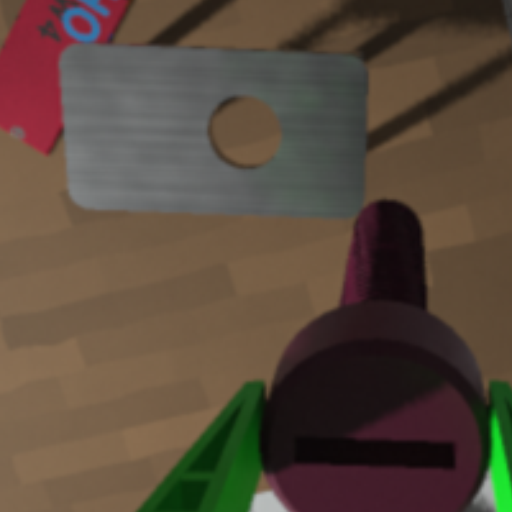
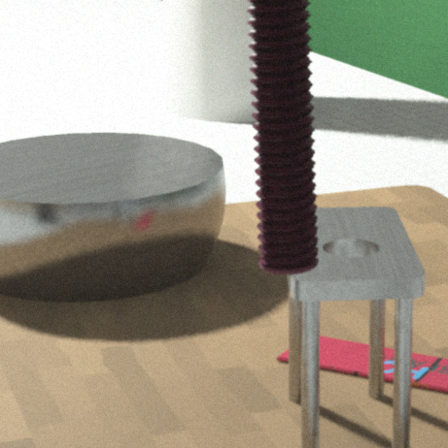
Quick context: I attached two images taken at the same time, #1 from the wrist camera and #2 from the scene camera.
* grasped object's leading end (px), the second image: (288, 265)
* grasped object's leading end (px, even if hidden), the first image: (388, 232)
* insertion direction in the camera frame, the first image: [0.00, -0.33, 0.94]
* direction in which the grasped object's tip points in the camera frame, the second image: [0.02, 0.96, 0.27]
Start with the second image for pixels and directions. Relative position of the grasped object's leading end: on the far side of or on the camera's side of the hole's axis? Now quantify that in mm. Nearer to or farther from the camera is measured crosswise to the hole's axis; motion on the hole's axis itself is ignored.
camera's side, 34.4 mm
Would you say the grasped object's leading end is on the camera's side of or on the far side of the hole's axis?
camera's side
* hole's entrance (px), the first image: (244, 132)
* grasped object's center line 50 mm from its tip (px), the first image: (383, 308)
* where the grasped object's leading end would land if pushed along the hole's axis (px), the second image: (289, 289)
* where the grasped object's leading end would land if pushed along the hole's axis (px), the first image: (388, 225)
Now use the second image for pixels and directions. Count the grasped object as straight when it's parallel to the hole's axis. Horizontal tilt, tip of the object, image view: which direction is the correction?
Left
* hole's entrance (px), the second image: (351, 247)
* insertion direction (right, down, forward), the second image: [-0.02, 0.96, 0.26]
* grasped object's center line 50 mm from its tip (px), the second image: (281, 76)
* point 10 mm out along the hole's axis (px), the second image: (351, 214)
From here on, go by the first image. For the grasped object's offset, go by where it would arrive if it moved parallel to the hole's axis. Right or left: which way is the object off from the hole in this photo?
It's off to the right.
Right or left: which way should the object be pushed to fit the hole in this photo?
It should be pushed to the left.
